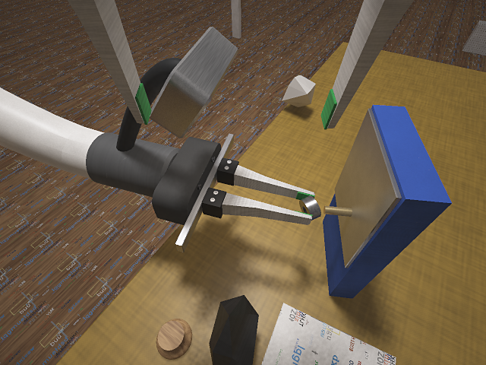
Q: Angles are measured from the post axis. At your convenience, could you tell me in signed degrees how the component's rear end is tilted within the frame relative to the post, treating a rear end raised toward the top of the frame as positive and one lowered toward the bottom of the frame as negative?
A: -29°

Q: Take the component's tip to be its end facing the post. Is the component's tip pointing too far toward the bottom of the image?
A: No

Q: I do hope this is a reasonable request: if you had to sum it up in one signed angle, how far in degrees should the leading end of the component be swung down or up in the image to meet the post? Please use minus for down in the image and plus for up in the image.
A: -29°

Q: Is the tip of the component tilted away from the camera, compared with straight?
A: Yes

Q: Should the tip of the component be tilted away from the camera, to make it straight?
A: No

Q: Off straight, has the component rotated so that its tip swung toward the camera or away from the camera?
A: Away from the camera

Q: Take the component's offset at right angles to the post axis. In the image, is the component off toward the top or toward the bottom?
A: Top

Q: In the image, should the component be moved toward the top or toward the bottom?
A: Bottom

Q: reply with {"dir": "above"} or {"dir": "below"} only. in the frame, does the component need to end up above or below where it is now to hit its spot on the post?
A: {"dir": "below"}
